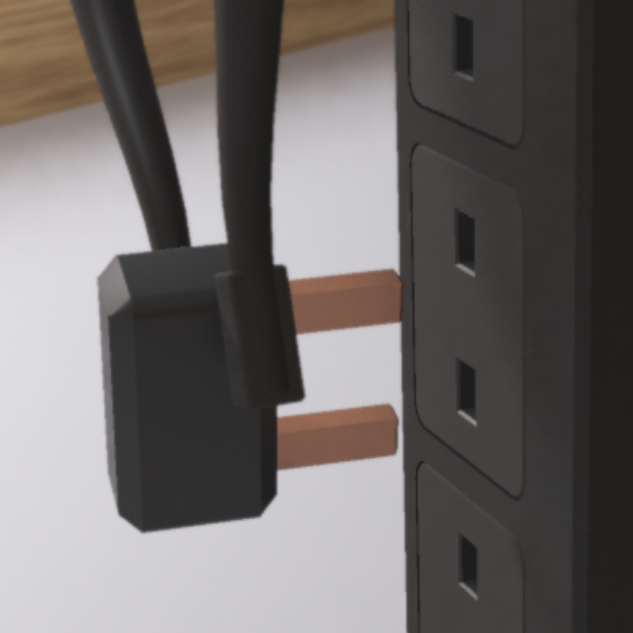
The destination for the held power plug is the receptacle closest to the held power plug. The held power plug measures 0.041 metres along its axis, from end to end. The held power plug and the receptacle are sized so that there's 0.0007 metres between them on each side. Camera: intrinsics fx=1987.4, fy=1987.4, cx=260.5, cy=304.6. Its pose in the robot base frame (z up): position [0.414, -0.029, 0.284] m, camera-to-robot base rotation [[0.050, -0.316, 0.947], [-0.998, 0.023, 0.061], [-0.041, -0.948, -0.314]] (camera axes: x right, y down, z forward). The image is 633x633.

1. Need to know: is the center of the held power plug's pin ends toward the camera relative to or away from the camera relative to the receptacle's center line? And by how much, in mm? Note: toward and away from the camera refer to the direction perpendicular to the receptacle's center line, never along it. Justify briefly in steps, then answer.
Leading end at (397, 363), receptacle at (465, 317)
Gap along the axis ≈ 10.2 mm
Pushed straight in, it lands at (464, 351)
Its miss has a component of 7.0 px away from the camera
Scale that way ≈ 2.97 px/mm
Offset = 7.0 / 2.97 = 2.4 mm
Answer: Away, 2.4 mm

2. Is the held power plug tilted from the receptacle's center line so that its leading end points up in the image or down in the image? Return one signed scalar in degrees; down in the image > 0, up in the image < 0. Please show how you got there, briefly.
Leading end at (397, 363)
30 mm back along its center line: (185, 389)
If it were straight, that would be at (193, 398)
The difference has a component of 10.4 px up in the image
At about 7.4 px/mm, that's 10.4 / 7.4 = 1.4 mm
Its back end leans asin(1.4 / 30) = 3° that way, so its leading end points down in the image
Answer: 3

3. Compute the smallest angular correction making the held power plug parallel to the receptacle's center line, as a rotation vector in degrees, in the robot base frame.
[1, 0, 9]

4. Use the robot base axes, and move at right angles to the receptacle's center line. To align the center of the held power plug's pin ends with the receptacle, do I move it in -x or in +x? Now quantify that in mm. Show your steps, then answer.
Move down in the image ≈ -4.7 mm, along [-0.33, -0.15, -0.93]
Move away from the camera ≈ -2.4 mm, along [0.85, 0.37, -0.36]
x: -4.7 × -0.33 + -2.4 × 0.85 = -0.5 mm
Answer: -x, 0.5 mm

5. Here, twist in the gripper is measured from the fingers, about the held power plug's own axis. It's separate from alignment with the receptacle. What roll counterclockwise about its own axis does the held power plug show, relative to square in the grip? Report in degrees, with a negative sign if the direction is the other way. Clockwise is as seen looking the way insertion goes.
-30

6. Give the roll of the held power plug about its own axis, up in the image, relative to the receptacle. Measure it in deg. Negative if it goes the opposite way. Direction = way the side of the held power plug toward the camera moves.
-12

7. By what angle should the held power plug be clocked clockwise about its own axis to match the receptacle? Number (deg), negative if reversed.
-12

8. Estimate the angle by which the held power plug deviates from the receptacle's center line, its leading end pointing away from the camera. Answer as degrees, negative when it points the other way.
-8

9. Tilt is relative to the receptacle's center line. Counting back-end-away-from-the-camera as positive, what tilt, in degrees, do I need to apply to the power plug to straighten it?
-8 degrees

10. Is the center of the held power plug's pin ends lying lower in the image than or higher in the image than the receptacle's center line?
Lower

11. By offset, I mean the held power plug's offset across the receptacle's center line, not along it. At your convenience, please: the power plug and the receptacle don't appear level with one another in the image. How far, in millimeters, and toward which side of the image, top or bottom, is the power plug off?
Toward the bottom, 4.7 mm

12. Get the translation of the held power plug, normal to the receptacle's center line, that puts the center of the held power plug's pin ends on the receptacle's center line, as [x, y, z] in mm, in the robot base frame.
[-0.4, -0.2, 5.3]

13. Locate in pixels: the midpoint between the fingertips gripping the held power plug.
(231, 400)

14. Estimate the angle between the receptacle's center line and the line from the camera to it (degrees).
65°

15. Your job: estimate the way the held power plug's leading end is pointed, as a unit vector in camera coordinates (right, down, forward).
[0.98, -0.11, 0.18]

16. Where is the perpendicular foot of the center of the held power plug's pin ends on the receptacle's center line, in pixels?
(398, 328)
